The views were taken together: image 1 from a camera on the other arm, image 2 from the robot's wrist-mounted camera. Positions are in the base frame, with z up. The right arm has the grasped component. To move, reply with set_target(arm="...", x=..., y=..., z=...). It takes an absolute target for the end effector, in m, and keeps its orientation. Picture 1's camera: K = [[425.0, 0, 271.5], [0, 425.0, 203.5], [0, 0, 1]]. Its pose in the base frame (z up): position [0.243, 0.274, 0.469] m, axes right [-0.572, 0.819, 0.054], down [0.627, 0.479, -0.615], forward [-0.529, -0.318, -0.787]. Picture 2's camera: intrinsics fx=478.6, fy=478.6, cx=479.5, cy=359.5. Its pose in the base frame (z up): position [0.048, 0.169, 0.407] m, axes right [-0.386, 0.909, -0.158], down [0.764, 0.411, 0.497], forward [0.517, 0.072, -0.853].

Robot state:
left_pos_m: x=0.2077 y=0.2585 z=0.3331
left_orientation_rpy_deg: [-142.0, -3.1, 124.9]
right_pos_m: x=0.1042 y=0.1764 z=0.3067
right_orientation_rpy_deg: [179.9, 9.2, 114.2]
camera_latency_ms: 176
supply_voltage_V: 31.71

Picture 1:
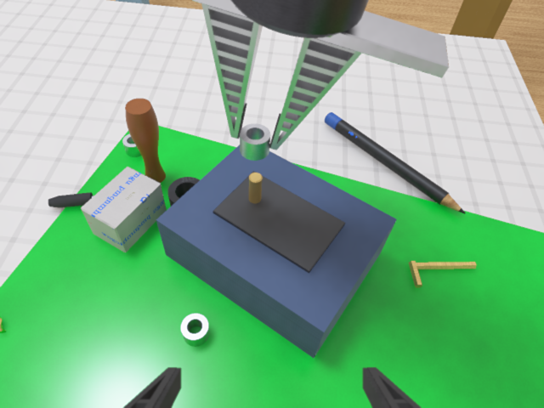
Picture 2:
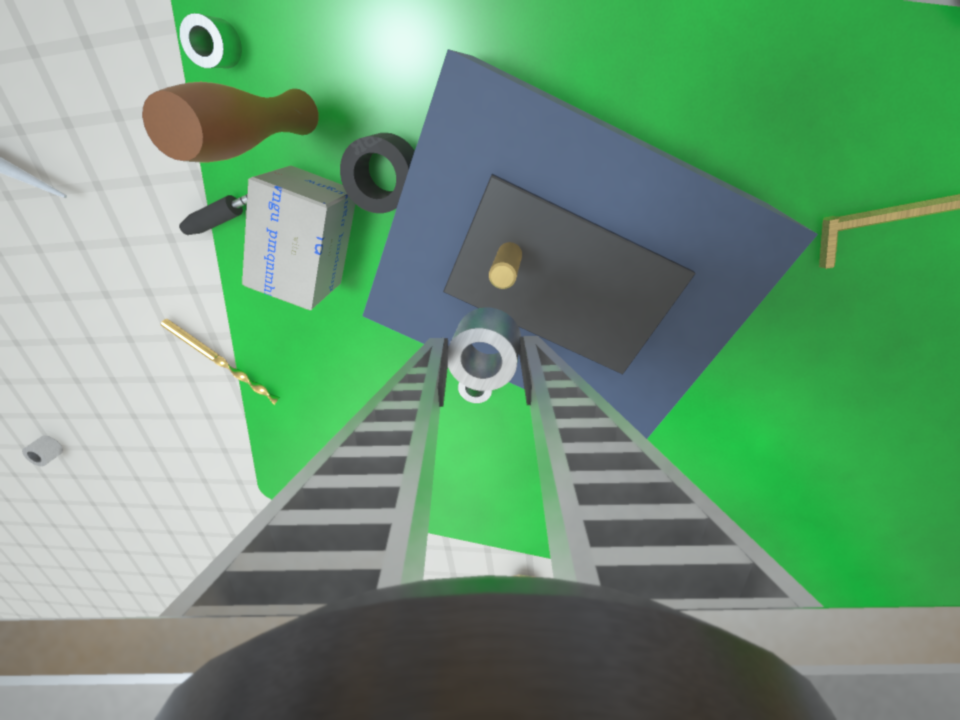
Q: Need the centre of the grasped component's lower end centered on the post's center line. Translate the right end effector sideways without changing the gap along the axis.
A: set_target(arm="right", x=0.0990, y=0.1741, z=0.3067)
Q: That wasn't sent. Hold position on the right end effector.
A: set_target(arm="right", x=0.1042, y=0.1764, z=0.3067)
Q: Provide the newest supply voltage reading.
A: 31.71 V
